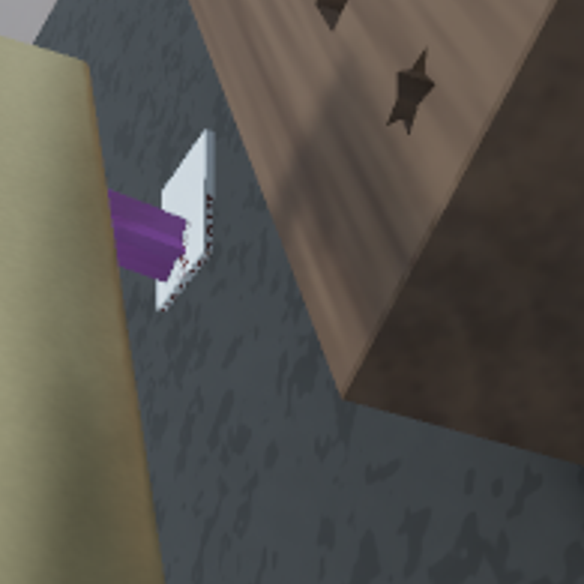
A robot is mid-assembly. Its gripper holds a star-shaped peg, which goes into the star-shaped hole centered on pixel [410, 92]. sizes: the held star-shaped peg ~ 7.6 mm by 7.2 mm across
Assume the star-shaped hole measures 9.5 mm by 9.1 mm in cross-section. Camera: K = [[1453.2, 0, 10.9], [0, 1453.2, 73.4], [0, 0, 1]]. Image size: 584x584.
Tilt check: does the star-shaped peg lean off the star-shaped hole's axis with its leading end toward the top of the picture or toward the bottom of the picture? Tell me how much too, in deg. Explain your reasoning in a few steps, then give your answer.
Leading end at (174, 251)
10 mm back along its center line: (94, 221)
If it were straight, that would be at (91, 227)
The difference has a component of 7.0 px toward the top of the picture
At about 9.02 px/mm, that's 7.0 / 9.02 = 0.8 mm
Its back end leans asin(0.8 / 10) = 5° that way, so its leading end points toward the bottom of the picture
Answer: Down, 5°
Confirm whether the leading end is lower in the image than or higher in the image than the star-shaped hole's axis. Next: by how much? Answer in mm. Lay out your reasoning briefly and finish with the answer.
Leading end at (174, 251), star-shaped hole at (410, 92)
Gap along the axis ≈ 11.6 mm
Pushed straight in, it lands at (268, 278)
Its miss has a component of 218.0 px toward the bottom of the picture
Scale that way ≈ 9.42 px/mm
Offset = 218.0 / 9.42 = 23.1 mm
Answer: Lower, 23.1 mm
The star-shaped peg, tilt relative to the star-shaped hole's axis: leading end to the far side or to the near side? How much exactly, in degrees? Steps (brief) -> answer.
Leading end at (174, 251)
10 mm back along its center line: (94, 221)
If it were straight, that would be at (91, 227)
The difference has a component of 0.8 px to the near side
At about 2.32 px/mm, that's 0.8 / 2.32 = 0.3 mm
Its back end leans asin(0.3 / 10) = 2° that way, so its leading end points to the far side
Answer: Far side, 2°
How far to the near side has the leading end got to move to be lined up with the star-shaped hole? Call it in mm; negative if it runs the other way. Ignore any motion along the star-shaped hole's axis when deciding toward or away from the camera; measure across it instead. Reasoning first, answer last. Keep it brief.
Leading end at (174, 251), star-shaped hole at (410, 92)
Gap along the axis ≈ 11.6 mm
Pushed straight in, it lands at (268, 278)
Its miss has a component of 83.0 px to the far side
Scale that way ≈ 3.76 px/mm
Offset = 83.0 / 3.76 = 22.1 mm
Answer: +22.1
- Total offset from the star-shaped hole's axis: 32.0 mm
